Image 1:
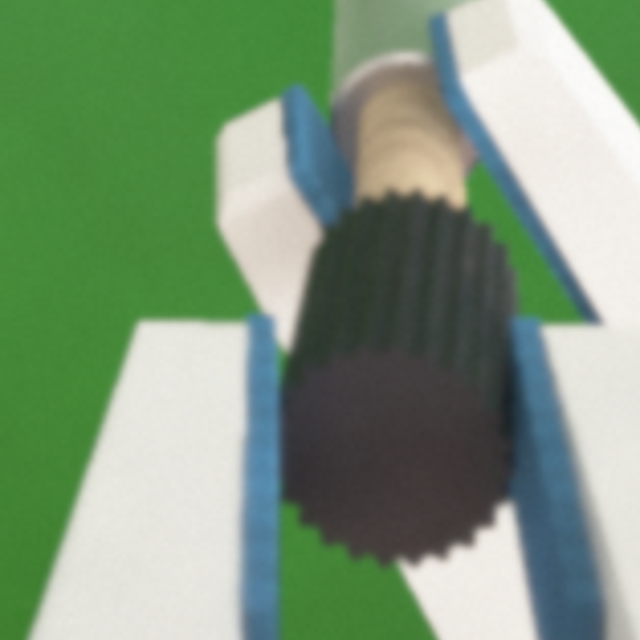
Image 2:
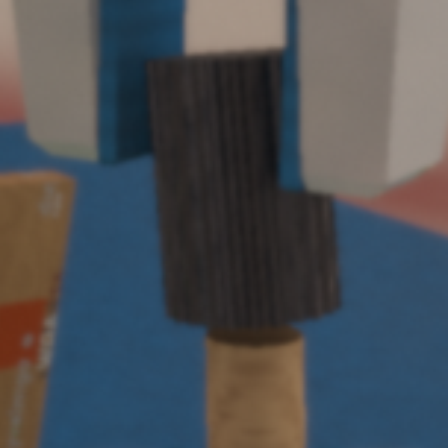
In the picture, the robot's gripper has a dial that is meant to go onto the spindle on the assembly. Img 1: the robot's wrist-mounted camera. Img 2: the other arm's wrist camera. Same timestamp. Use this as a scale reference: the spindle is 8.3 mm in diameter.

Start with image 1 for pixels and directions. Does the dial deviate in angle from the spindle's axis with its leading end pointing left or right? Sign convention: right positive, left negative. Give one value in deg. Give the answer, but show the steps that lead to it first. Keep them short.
Leading end at (412, 284)
20 mm back along its center line: (391, 441)
If it were straight, that would be at (416, 446)
The difference has a component of 24.6 px left
At about 16.42 px/mm, that's 24.6 / 16.42 = 1.5 mm
Its back end leans asin(1.5 / 20) = 4° that way, so its leading end points right
So: 4

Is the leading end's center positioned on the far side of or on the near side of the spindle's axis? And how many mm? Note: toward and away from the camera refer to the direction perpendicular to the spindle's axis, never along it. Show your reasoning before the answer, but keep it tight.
Image 1: leading end at (412, 284), spindle at (412, 270)
Image 2: leading end at (253, 308), spindle at (254, 333)
Let g be the gap along the axis, d the offset away from image 1's camera, and s the offset to the right in image 1
s ≈ 0.0 mm
In image 1 it looks 1.0 mm out along the axis: 0.47 g + 0.88 d = 1.0
In image 2 it looks 2.1 mm out along the axis: 0.96 g - 0.25 d - 0.11 s = 2.1
Solving: g = 2.2 mm, d = 0.0 mm
So: 0.0 mm
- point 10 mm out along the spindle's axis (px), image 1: (414, 343)
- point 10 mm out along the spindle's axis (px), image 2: (252, 218)
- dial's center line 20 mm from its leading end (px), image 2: (234, 75)
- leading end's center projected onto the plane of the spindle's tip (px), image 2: (253, 333)
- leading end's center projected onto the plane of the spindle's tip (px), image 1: (411, 270)
